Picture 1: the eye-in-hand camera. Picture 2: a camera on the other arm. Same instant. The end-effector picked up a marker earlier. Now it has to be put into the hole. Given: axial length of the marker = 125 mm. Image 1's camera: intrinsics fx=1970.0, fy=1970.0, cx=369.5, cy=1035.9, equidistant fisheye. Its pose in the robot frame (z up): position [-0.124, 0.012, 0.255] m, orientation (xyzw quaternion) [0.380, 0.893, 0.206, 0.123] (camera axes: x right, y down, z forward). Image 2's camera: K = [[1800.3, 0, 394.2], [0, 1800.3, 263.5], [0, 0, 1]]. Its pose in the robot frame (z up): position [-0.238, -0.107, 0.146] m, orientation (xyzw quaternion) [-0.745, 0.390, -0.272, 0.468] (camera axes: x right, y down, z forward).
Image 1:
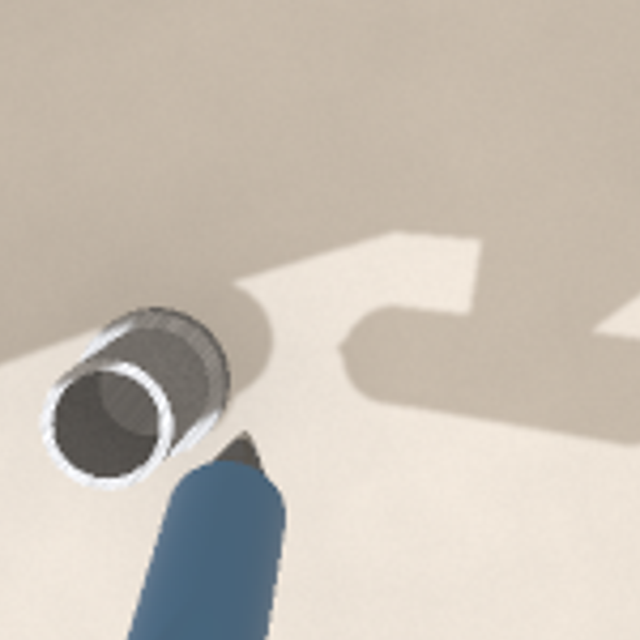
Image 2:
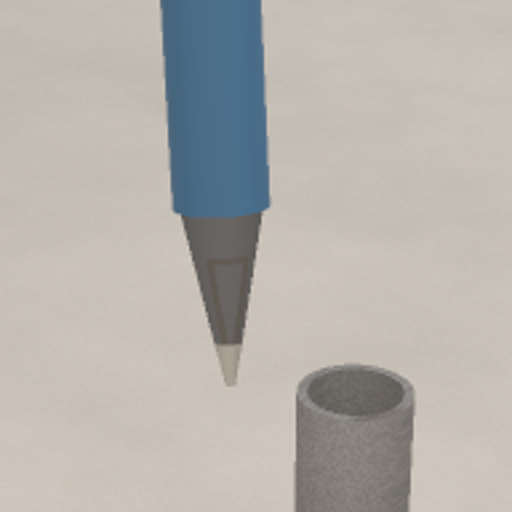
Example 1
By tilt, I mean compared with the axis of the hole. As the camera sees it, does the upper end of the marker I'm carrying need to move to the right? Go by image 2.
Yes
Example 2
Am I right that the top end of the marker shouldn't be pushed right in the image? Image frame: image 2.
No
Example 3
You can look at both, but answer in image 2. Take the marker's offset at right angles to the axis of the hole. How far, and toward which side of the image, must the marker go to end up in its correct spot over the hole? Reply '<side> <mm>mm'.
right 16.1mm
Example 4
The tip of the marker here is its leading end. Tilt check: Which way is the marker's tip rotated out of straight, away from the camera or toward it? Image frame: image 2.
The tip is rotated 10° toward the camera.
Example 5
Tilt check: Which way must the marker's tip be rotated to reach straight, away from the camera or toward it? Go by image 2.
The tip must be rotated 10° away from the camera.
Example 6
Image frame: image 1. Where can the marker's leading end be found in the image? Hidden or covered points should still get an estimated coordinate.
[245, 436]
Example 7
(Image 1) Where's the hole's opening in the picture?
[106, 425]
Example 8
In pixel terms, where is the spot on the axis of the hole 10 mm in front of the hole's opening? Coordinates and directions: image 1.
[88, 440]
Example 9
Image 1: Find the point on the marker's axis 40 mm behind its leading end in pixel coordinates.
[210, 584]
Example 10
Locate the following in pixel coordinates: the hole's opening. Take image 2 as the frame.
[355, 391]
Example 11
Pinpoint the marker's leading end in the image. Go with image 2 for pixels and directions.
[230, 385]
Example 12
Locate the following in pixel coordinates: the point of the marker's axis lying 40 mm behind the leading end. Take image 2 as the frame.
[214, 74]
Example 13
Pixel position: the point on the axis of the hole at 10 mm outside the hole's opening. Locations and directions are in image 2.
[358, 322]
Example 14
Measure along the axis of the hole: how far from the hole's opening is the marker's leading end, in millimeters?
1.2 mm
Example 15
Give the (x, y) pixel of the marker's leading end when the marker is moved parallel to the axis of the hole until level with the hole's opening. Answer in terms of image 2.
[230, 393]
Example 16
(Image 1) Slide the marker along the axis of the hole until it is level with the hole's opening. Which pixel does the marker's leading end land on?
[246, 434]
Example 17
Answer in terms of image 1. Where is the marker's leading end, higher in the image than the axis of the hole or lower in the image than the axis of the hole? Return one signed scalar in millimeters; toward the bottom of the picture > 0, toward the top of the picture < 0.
1.2
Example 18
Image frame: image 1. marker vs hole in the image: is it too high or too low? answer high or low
low
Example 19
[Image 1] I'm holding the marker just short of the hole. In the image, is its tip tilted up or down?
Up
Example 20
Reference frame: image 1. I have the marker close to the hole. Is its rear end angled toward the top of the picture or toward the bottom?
Bottom
